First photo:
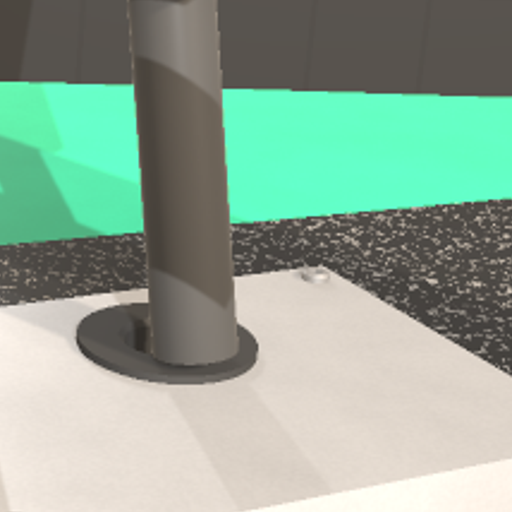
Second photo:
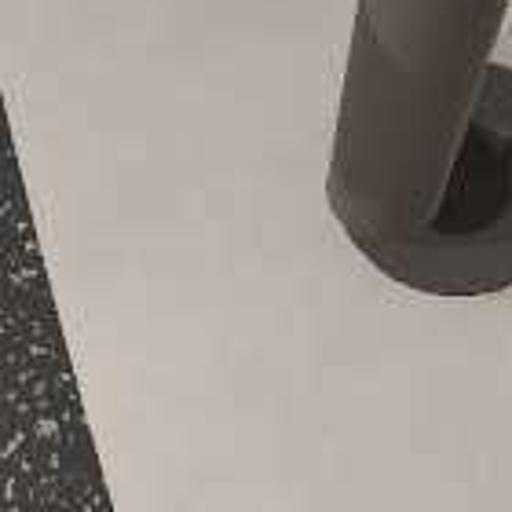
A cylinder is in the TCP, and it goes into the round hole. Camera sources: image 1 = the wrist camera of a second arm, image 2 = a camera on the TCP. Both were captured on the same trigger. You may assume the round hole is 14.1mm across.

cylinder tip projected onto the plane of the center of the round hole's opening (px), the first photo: [194, 359]
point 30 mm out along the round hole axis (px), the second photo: [462, 71]
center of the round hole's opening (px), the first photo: [166, 337]
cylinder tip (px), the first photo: [195, 351]
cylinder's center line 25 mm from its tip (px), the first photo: [184, 197]
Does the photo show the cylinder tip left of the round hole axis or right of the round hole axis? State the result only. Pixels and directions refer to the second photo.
left
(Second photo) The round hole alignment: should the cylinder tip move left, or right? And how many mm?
8.8 mm right
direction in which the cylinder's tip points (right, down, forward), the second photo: [-0.15, 0.41, 0.90]
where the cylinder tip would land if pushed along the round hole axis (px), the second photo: [384, 193]
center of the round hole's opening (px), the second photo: [457, 171]
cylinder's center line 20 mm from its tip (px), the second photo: [404, 107]
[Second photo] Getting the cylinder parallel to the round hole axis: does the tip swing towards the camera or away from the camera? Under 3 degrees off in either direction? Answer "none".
away
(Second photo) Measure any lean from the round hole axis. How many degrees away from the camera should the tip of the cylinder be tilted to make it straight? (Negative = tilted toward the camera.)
7°
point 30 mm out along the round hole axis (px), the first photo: [182, 163]
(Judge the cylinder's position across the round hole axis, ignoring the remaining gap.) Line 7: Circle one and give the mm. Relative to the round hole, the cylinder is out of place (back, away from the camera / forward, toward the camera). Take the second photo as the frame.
Forward, toward the camera, 2.5 mm
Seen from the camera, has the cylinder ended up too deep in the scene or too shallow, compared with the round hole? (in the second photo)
Too shallow
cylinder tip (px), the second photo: [383, 189]
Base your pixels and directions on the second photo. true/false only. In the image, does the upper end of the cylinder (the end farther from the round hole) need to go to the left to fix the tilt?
true
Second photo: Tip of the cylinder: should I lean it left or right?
Right.
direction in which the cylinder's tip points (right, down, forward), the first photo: [0.09, 0.98, 0.15]
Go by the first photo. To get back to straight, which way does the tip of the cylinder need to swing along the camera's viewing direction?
Away from the camera
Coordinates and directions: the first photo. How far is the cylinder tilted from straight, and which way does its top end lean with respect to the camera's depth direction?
6 degrees, top end away from the camera
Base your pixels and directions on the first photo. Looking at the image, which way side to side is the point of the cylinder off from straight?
Right
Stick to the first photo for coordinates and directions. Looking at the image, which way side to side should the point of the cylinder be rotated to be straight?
Left
